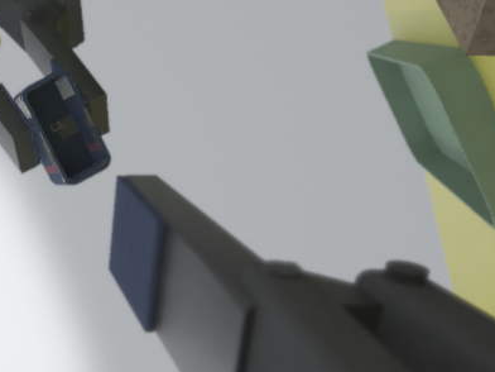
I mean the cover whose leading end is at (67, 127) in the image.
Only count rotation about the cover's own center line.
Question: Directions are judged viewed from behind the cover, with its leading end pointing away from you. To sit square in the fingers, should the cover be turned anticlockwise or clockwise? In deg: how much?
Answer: 3° anticlockwise
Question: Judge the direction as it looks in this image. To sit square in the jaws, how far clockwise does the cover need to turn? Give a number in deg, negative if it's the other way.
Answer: 3
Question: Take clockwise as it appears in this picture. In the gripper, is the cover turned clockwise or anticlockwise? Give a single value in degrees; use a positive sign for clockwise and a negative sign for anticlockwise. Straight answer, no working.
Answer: -3
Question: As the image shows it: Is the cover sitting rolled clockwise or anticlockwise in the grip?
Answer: Anticlockwise
